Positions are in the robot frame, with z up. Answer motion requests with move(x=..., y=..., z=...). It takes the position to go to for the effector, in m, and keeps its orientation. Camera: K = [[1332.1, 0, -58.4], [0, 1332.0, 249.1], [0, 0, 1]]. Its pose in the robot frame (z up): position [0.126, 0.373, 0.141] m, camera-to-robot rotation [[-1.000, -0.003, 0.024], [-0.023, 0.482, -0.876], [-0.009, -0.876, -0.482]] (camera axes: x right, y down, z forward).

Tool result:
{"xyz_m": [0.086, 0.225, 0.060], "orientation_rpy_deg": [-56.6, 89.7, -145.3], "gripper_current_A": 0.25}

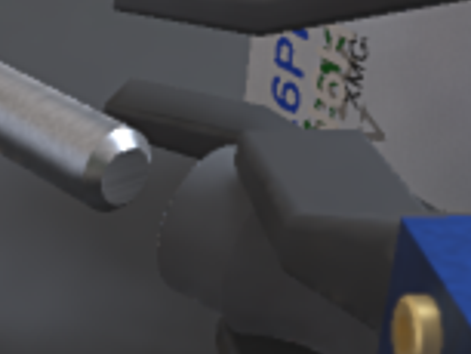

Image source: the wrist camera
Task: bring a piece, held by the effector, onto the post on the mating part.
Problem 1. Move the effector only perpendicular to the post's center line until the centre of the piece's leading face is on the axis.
move(x=0.083, y=0.223, z=0.057)
